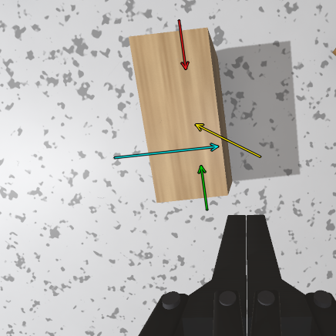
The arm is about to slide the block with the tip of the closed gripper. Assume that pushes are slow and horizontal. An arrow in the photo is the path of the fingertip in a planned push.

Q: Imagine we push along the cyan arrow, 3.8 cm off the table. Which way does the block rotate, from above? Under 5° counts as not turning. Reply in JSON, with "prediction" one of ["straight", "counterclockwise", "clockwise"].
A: {"prediction": "counterclockwise"}
